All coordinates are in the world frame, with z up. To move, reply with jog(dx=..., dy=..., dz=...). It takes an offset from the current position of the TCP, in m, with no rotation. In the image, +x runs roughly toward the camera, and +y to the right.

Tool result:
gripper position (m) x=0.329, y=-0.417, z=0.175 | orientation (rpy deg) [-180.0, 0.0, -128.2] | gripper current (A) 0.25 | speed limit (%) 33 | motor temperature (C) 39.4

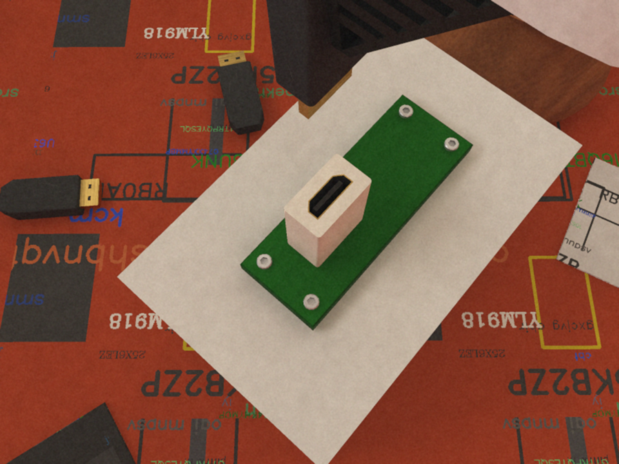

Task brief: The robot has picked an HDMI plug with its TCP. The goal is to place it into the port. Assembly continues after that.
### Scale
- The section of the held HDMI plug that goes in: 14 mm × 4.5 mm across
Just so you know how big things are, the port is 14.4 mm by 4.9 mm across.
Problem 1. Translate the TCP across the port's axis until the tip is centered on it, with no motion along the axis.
jog(dx=0.006, dy=0.003, dz=0.000)

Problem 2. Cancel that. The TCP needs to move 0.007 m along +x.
jog(dx=0.007, dy=0.000, dz=0.000)
